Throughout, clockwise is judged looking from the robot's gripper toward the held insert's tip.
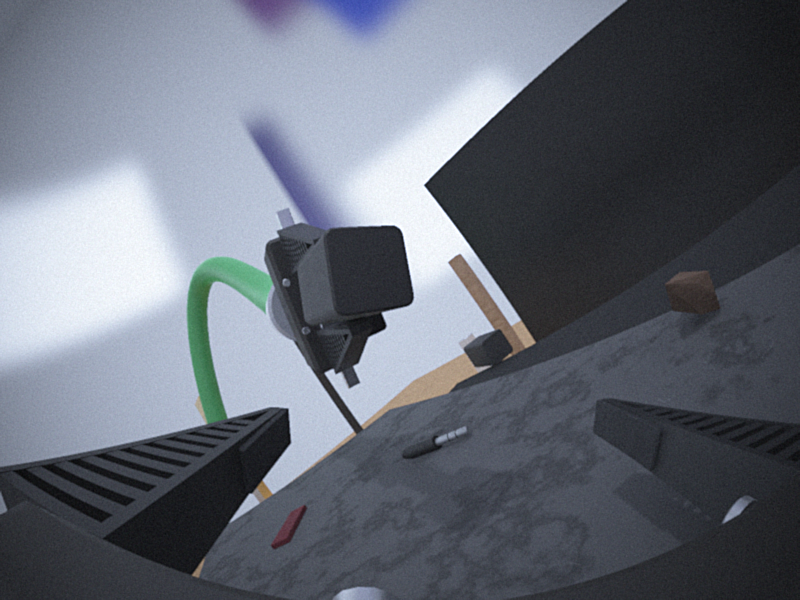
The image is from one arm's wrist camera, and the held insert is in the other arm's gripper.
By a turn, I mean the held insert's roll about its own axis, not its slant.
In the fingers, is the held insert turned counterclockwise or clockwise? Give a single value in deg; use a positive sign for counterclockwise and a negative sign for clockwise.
14.4

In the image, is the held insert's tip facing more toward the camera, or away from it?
toward
